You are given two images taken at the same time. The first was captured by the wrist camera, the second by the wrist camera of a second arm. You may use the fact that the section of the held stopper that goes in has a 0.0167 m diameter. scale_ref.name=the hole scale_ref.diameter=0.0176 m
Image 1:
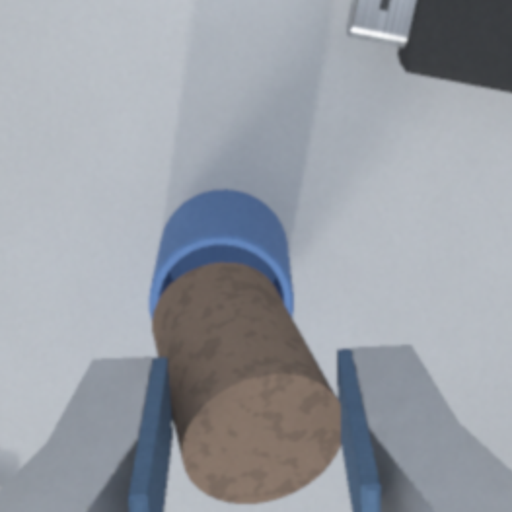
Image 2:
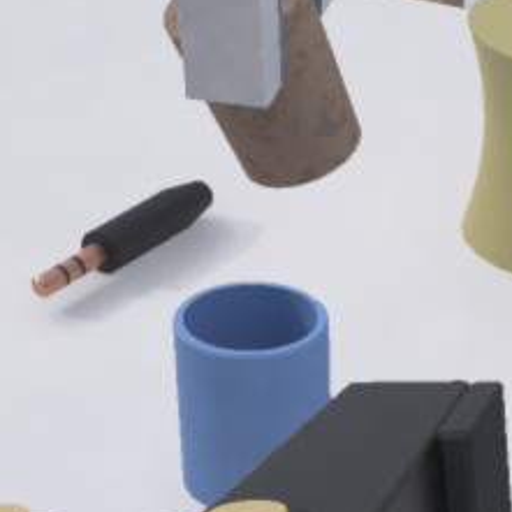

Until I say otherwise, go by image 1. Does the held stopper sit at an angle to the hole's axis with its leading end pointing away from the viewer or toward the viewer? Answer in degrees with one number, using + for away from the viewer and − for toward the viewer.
-15

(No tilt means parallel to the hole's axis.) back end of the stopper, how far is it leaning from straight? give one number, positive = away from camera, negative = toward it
+15°

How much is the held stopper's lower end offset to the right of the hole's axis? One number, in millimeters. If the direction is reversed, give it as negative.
-1

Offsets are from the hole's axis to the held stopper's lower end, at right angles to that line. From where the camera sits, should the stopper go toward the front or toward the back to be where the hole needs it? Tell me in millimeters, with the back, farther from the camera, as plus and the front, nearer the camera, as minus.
+7 mm

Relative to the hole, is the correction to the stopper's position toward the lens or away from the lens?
Away from the lens

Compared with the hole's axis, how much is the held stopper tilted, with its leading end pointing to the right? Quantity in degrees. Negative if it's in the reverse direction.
-15

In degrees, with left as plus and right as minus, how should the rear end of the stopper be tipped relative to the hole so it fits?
+15°
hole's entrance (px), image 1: (221, 305)
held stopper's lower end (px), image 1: (216, 317)
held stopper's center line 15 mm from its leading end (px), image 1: (247, 396)
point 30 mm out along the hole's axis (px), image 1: (217, 390)
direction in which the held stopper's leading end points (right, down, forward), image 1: [-0.25, -0.55, 0.80]
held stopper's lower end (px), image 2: (302, 148)
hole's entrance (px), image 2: (251, 317)
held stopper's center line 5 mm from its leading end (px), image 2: (287, 116)
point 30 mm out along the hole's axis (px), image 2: (242, 109)
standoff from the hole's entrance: 26 mm
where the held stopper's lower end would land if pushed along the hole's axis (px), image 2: (307, 324)
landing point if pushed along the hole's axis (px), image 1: (220, 253)

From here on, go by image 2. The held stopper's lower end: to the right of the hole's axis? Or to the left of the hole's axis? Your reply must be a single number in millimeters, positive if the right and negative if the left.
7
